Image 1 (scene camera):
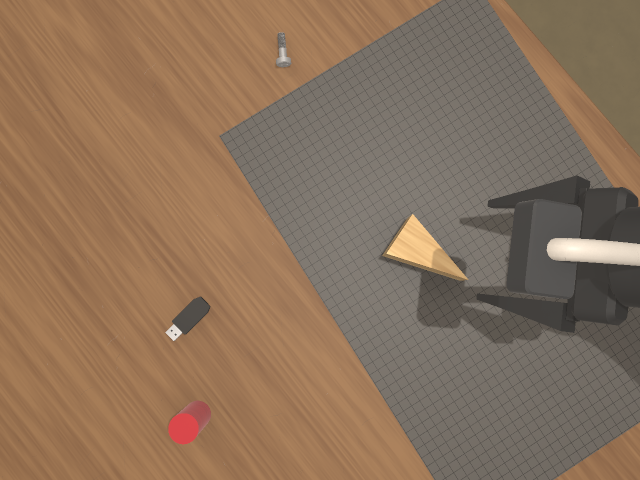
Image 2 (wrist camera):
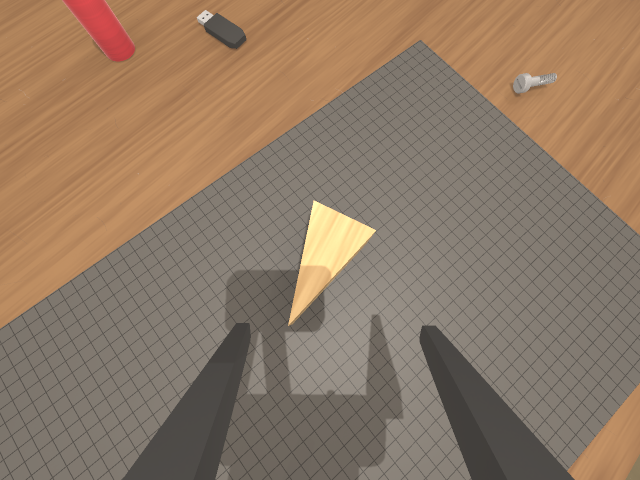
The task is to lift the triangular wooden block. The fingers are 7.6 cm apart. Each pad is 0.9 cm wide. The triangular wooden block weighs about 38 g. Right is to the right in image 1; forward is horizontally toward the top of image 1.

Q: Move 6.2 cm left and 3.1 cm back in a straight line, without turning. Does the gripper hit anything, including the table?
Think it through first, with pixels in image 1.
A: Path of the gripper's tip: [484, 250] to [413, 286]
Height above the table: 7.9 cm to 7.9 cm
Nothing is in the way.
Answer: No
